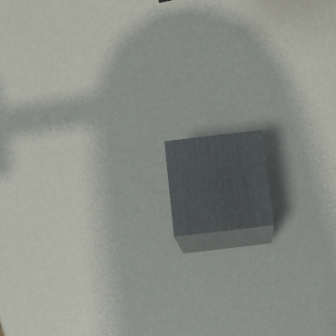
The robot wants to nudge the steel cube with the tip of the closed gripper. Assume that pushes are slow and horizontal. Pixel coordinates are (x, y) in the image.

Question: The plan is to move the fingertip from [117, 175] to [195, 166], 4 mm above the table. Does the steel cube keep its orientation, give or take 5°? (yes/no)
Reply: no
